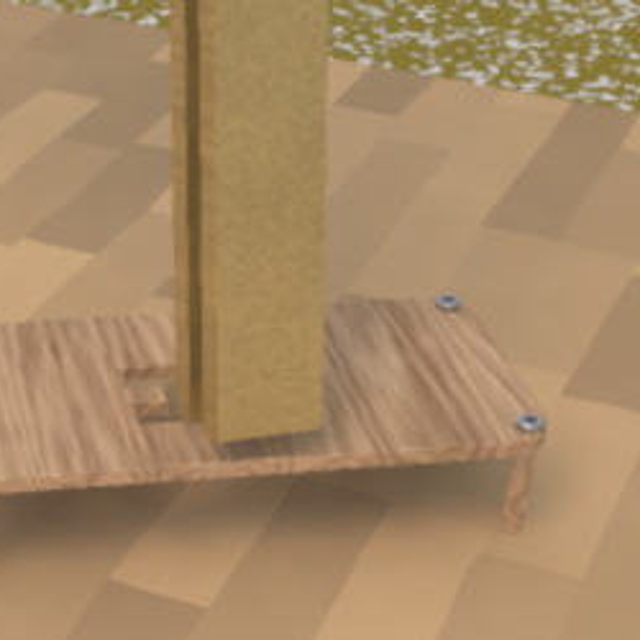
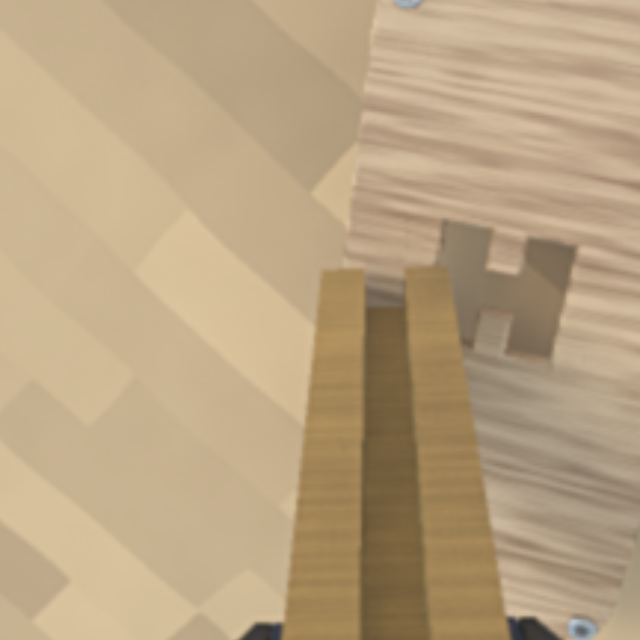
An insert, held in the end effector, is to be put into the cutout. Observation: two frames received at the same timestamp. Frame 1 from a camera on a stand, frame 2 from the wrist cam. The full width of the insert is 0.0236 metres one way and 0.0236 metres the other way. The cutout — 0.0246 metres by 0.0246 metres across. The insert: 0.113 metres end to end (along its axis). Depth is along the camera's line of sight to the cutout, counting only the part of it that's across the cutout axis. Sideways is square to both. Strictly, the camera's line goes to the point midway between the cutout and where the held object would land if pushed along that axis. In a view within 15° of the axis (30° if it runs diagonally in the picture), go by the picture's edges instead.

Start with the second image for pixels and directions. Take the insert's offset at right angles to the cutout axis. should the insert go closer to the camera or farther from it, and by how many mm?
closer to the camera, 14.4 mm
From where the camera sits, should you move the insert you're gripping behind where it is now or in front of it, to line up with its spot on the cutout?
In front
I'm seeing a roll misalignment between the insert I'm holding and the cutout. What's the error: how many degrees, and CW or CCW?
9° CCW
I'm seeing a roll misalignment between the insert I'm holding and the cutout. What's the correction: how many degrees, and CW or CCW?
9° CW
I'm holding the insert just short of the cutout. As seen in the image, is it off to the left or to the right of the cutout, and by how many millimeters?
To the left, 16.5 mm
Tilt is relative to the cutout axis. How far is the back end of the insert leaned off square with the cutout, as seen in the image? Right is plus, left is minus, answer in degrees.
13°
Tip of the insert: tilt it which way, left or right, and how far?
13° to the right
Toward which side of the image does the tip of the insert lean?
Left
